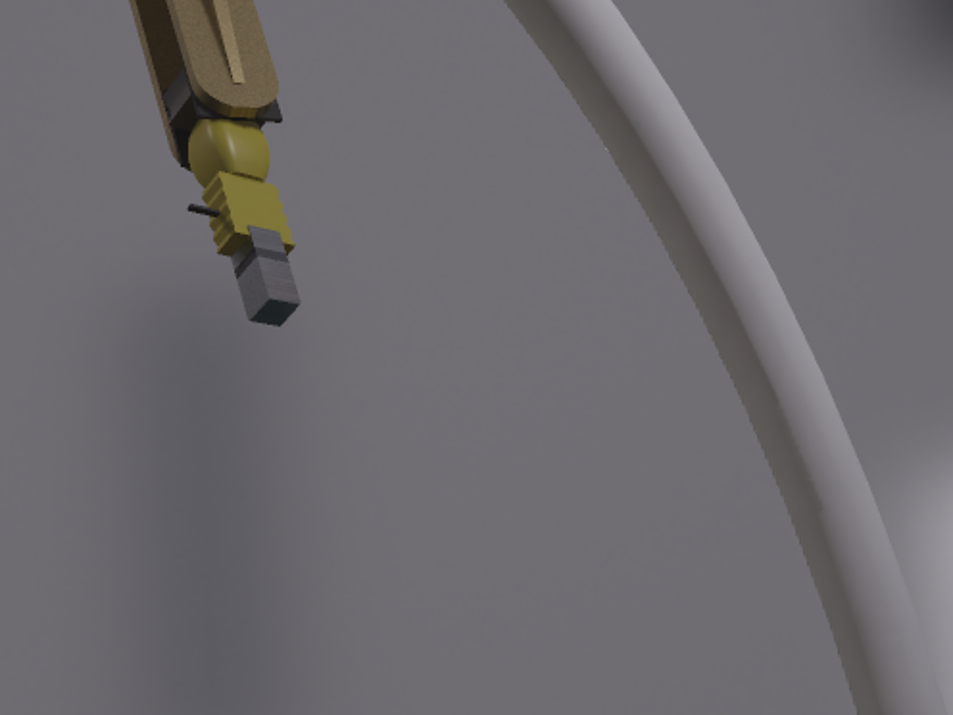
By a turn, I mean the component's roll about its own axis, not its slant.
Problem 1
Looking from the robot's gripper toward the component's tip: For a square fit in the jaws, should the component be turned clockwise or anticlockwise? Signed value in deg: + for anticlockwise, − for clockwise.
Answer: -16
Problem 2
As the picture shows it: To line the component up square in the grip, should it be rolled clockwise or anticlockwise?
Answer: anticlockwise
